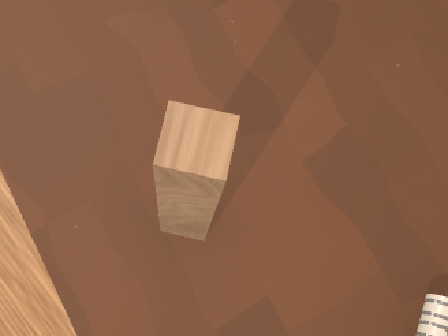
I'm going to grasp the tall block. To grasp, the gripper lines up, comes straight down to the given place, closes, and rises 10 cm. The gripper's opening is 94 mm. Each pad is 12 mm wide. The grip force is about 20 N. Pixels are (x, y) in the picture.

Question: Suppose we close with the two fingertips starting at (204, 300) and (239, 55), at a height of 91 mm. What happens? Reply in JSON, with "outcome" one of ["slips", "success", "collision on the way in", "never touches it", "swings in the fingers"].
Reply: {"outcome": "success"}
